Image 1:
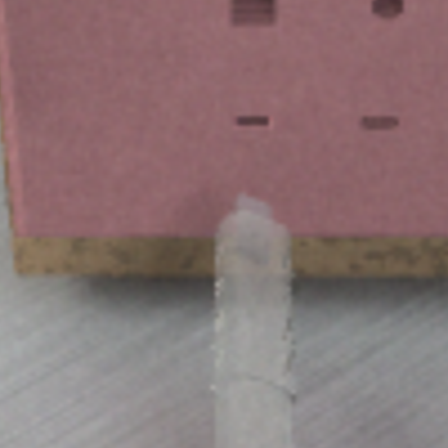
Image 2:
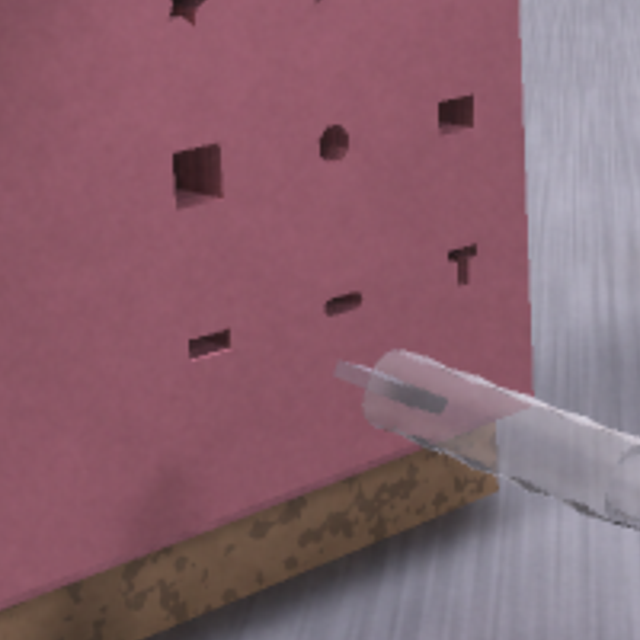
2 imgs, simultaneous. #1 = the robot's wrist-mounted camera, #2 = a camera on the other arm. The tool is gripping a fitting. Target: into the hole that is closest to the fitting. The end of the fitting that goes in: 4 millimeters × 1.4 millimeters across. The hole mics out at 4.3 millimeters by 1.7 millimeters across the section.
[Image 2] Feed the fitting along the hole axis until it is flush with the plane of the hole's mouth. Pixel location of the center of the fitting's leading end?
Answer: (207, 327)
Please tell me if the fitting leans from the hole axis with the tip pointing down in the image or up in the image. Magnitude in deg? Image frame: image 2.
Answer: up, 3 degrees
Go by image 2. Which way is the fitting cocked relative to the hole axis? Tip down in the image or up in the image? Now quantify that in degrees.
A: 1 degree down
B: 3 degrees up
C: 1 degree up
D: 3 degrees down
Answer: B
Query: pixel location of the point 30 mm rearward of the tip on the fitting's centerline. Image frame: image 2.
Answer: (621, 479)
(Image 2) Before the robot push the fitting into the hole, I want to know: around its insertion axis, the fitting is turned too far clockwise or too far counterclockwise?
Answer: Too far clockwise
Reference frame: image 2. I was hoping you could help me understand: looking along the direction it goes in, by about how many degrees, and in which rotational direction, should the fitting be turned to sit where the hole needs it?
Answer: 26° counterclockwise
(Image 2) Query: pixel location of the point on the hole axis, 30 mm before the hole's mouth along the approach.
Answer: (440, 417)
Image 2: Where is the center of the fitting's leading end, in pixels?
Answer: (351, 371)
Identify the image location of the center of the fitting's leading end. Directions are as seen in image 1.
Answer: (252, 203)
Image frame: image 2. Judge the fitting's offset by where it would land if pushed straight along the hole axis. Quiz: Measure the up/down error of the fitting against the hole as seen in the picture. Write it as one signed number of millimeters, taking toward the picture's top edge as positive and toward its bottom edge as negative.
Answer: +1.4 mm
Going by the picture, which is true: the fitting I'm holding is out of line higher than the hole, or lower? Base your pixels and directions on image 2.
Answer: higher
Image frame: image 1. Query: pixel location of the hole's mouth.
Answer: (252, 122)
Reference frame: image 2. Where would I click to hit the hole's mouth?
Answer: (210, 344)
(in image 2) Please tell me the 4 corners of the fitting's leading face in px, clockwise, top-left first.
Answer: (337, 359), (370, 368), (365, 384), (332, 375)
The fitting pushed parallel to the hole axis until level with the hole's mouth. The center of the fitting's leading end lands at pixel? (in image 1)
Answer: (251, 110)
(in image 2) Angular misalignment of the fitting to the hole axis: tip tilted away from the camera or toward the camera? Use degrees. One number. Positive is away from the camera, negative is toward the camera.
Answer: -1
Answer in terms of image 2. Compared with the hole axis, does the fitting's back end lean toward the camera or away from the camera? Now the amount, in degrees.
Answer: away, 1 degree
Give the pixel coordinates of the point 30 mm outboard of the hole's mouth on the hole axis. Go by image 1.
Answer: (255, 270)
